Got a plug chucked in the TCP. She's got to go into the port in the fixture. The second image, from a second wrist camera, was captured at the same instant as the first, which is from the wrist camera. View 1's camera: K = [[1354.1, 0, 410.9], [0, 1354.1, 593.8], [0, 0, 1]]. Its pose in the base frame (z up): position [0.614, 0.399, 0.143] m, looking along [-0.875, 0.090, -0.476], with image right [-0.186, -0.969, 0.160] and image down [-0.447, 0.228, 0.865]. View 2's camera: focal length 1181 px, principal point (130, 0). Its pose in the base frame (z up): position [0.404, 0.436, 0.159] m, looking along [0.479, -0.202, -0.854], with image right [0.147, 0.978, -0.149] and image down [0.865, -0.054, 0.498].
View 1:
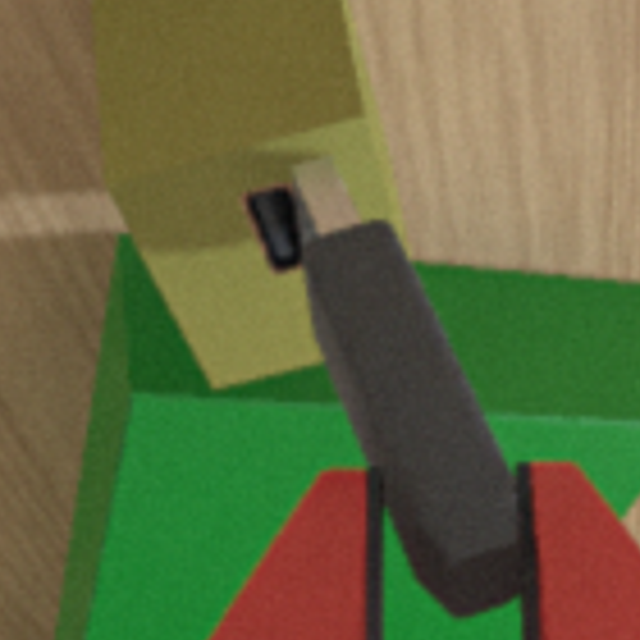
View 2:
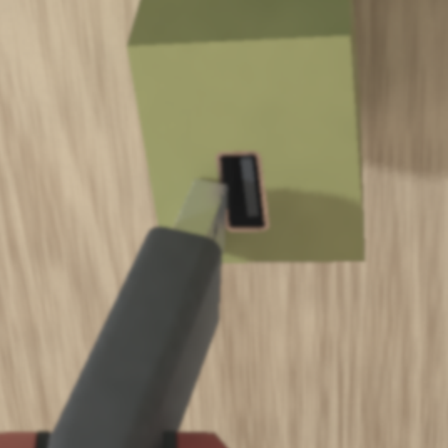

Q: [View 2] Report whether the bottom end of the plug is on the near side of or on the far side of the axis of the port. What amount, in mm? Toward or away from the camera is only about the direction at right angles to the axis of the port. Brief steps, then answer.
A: View 2: tip at (209, 215), port at (242, 192)
View 1: tip at (316, 202), port at (281, 230)
Let g be the gap along the axis, d the offset away from view 2's camera, and s the offset to the right in view 2
s ≈ -4.0 mm
In view 2 it looks 3.6 mm out along the axis: 0.63 g + 0.77 d + 0.02 s = 3.6
In view 1 it looks -2.4 mm out along the axis: 0.72 g - 0.7 d - 0.03 s = -2.4
Solving: g = 0.6 mm, d = 4.3 mm
=> 4.3 mm to the far side

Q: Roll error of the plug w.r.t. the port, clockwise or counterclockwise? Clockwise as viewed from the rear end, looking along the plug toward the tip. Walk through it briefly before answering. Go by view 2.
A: Across its tip, its midline runs from (194, 211) to (226, 218)
Matched to the port, that would run from (194, 213) to (225, 216)
So it's rolled about 8° clockwise
=> Clockwise

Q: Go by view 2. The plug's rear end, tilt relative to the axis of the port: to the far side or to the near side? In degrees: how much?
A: 2° to the far side

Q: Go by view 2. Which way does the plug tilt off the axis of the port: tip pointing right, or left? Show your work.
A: Tip at (209, 215)
30 mm back along its center line: (139, 383)
If it were straight, that would be at (185, 388)
The difference has a component of 46.8 px left
At about 8.76 px/mm, that's 46.8 / 8.76 = 5.3 mm
Its rear end leans asin(5.3 / 30) = 10° that way, so its tip points right
=> Right
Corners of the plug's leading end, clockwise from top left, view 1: (289, 165), (330, 153), (341, 236), (302, 248)
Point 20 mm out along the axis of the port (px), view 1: (303, 373)
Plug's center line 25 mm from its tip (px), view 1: (392, 373)
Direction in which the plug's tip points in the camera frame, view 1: [-0.33, -0.81, 0.48]
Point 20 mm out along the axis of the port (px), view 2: (231, 299)
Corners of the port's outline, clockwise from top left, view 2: (218, 154), (257, 153), (266, 228), (228, 228)
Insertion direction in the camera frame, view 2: [0.15, -0.50, 0.85]
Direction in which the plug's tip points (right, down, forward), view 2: [0.32, -0.49, 0.81]
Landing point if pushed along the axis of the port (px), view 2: (210, 212)
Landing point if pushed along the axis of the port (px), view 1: (315, 198)

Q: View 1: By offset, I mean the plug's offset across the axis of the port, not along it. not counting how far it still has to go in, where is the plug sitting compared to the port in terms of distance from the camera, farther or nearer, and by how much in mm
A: nearer, 4.0 mm

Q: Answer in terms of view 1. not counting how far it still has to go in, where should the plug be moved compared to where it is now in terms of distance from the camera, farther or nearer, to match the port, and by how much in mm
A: farther, 4.0 mm
